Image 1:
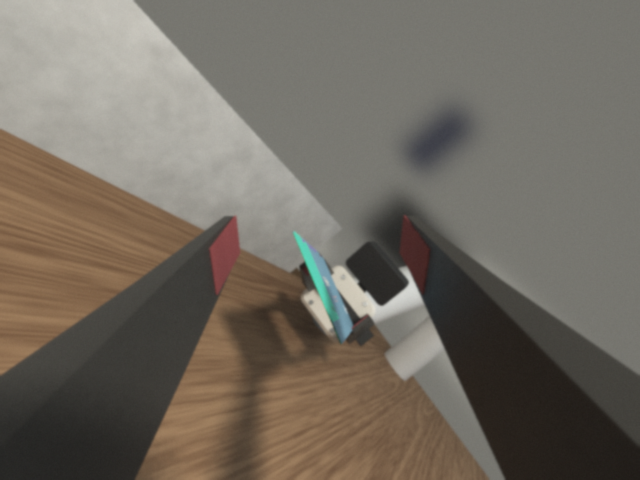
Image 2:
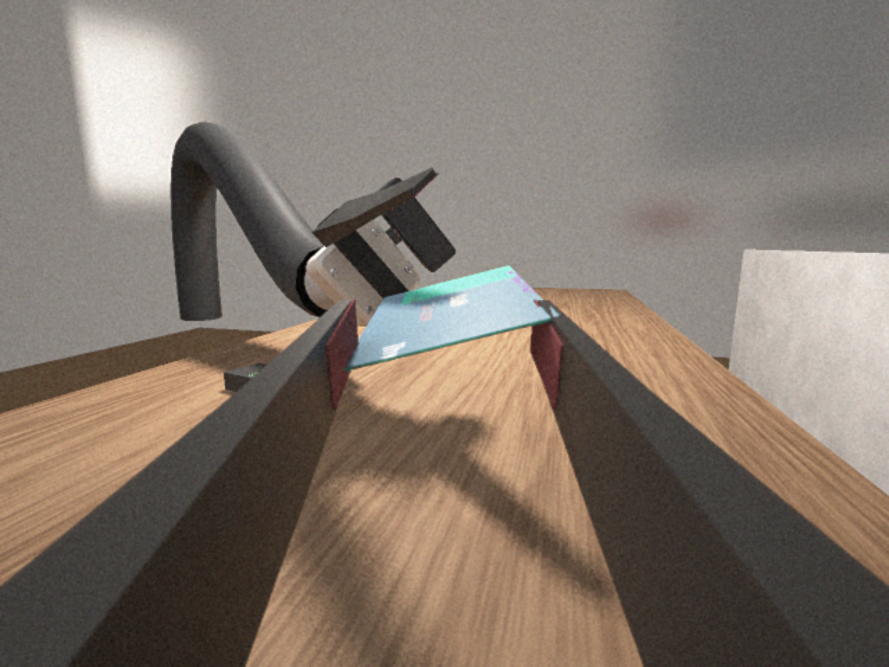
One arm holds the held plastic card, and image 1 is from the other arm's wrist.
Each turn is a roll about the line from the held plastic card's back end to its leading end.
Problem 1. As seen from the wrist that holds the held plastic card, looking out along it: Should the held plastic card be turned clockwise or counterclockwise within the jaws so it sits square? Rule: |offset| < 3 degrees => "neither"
clockwise
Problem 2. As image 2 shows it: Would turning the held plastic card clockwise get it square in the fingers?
yes
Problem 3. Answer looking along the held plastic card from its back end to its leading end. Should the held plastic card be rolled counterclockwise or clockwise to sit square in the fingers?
clockwise
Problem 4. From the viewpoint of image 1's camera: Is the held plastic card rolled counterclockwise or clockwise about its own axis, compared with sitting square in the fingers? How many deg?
14 degrees clockwise
